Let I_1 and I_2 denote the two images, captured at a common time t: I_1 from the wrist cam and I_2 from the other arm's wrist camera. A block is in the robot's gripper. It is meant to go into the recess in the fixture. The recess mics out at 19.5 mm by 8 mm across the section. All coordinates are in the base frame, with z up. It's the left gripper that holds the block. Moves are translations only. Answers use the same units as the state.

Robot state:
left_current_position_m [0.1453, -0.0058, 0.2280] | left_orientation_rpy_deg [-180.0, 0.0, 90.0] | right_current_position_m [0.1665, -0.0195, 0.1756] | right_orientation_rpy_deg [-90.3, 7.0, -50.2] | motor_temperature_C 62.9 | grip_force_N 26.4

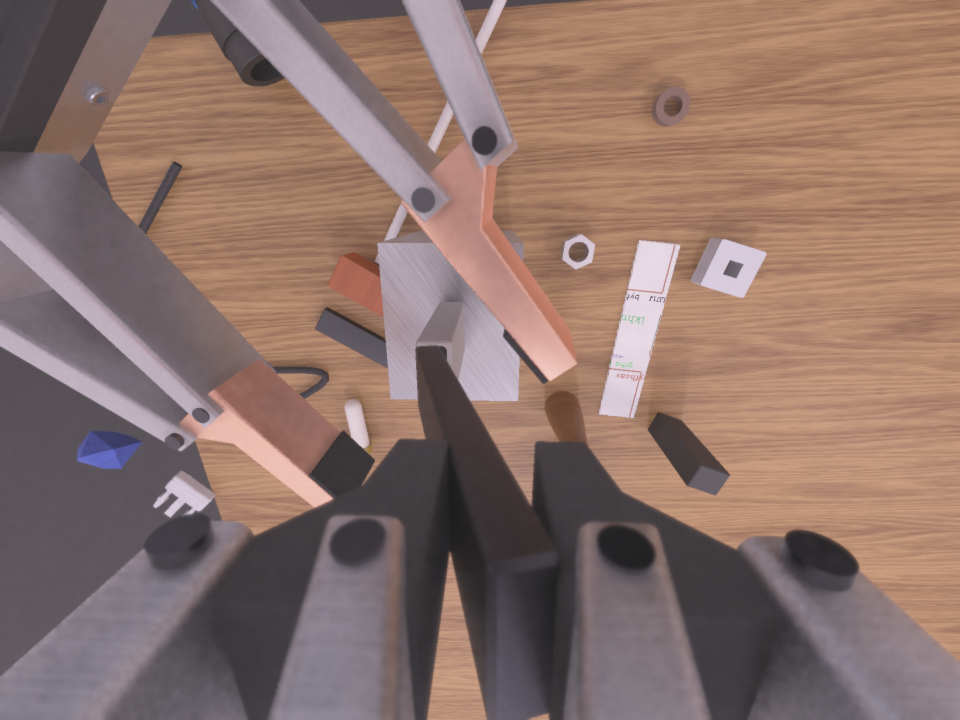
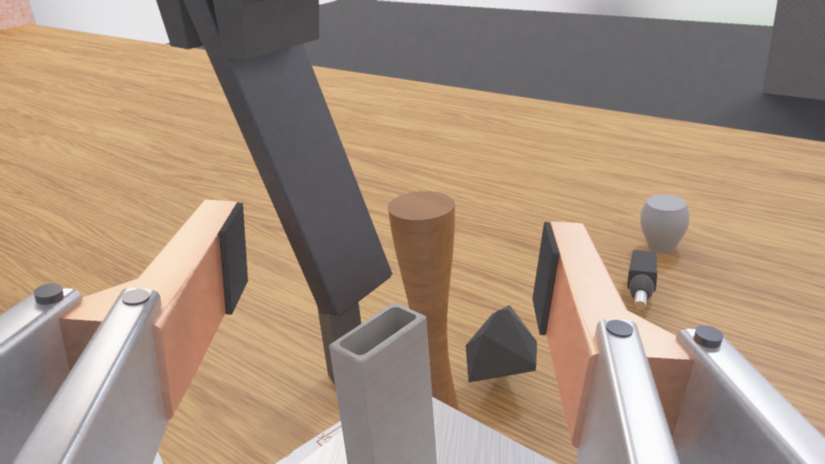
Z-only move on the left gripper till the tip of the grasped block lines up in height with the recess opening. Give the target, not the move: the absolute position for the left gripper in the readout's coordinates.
[0.1453, -0.0058, 0.2160]
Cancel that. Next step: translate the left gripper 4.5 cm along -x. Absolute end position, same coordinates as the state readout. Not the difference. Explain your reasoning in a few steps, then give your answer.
Now at [0.1453, -0.0058, 0.2280]
Move by [-0.0450, 0.0000, 0.0000]
x: 0.1453 - 0.0450 = 0.1003
y: -0.0058 + 0.0000 = -0.0058
z: 0.2280 + 0.0000 = 0.2280
Answer: [0.1003, -0.0058, 0.2280]
